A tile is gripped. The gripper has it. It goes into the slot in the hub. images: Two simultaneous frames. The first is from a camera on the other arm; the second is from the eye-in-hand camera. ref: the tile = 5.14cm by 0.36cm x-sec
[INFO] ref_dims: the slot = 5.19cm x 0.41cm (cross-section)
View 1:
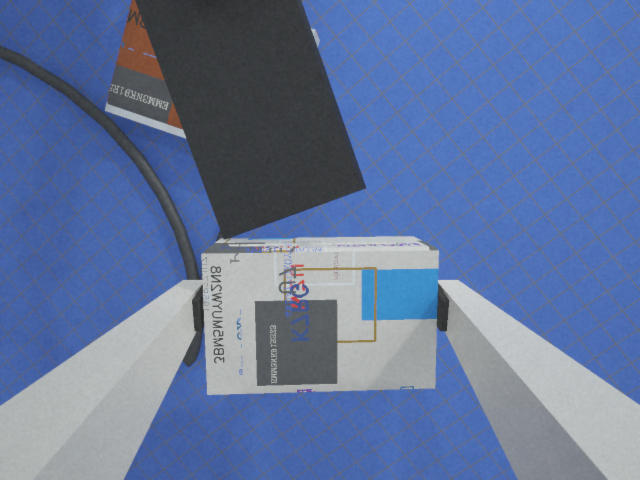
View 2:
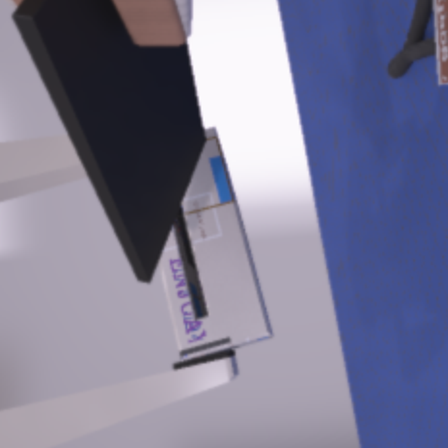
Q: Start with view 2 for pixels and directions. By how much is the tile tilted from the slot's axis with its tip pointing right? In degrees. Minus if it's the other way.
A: 1

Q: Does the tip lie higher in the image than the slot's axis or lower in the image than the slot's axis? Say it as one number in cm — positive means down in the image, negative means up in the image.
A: -0.7

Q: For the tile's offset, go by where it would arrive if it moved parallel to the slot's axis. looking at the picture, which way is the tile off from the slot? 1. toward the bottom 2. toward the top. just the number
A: 2

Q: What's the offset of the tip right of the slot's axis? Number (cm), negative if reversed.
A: -0.1

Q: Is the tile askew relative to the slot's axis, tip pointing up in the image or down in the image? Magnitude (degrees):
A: 19 deg down

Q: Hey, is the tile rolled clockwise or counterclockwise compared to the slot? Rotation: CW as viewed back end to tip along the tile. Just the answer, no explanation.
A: clockwise

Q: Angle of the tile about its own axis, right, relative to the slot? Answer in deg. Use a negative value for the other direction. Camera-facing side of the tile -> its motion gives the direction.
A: -29
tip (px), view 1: (289, 216)
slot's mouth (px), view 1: (313, 244)
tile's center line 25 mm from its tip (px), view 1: (261, 138)
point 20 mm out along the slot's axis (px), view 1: (312, 178)
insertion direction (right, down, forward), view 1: [0.01, 0.99, 0.13]
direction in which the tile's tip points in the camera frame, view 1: [0.34, 0.94, 0.06]
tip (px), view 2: (174, 205)
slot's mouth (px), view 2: (182, 234)
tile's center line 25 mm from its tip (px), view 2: (159, 155)
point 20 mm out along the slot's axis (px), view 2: (171, 221)
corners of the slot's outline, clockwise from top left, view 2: (157, 158), (170, 155), (208, 315), (195, 319)
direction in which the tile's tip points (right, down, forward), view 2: [0.02, 0.57, 0.82]
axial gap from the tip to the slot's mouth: 0.9 cm
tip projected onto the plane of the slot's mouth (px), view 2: (179, 212)
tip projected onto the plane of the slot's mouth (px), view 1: (290, 244)

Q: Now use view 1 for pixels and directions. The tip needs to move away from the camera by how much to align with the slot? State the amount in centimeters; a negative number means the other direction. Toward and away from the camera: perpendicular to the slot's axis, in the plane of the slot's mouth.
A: -0.1
